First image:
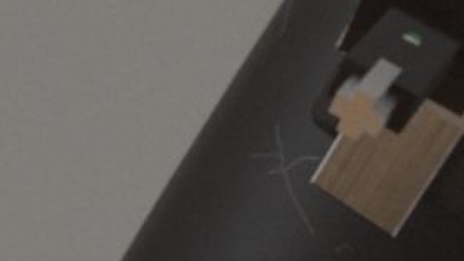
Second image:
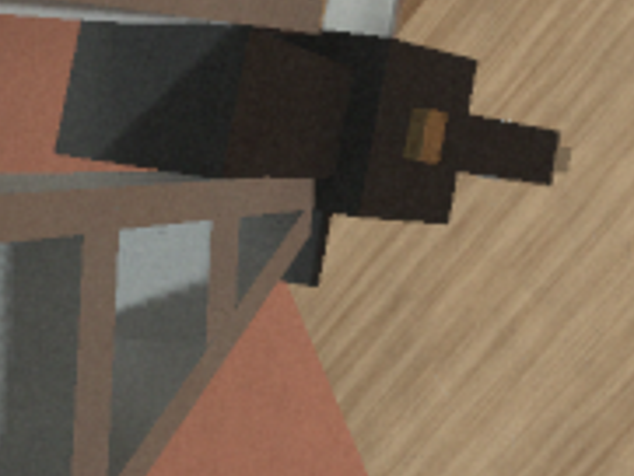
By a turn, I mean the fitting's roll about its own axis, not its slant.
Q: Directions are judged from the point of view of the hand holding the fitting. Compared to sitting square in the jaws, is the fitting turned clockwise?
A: yes

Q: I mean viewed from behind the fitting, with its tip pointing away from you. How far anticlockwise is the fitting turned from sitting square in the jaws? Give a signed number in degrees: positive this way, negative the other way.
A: -5.1
